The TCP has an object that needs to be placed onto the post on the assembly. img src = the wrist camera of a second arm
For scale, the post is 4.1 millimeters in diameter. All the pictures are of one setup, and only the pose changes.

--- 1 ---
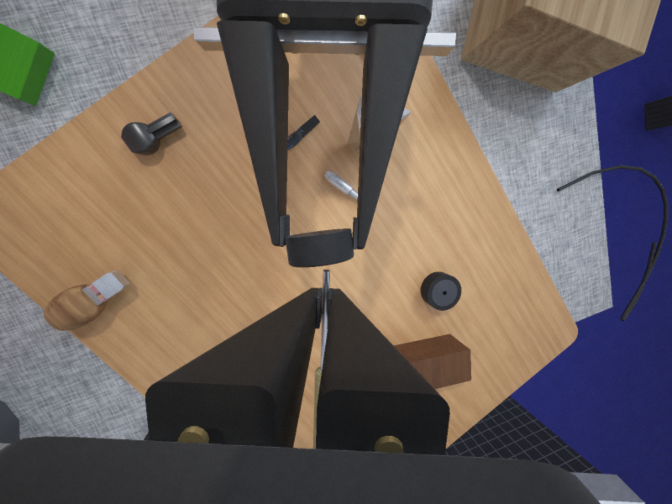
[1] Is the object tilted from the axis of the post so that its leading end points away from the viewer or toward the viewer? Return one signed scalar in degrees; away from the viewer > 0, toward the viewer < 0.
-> -1.5

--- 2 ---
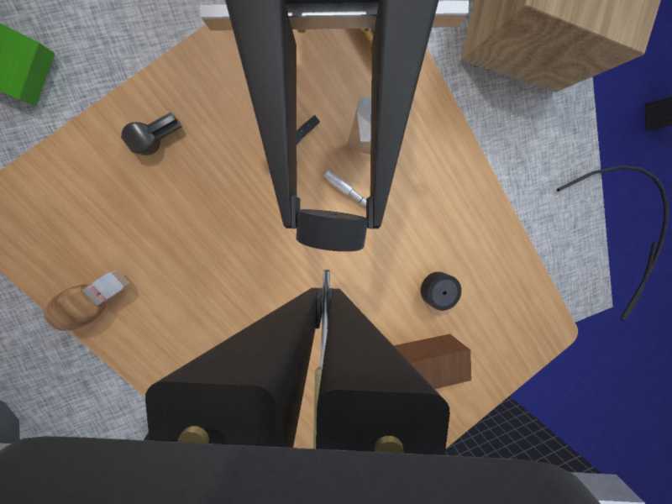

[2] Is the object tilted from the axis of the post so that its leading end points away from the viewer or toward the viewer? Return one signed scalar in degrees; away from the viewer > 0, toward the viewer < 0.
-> 4.2
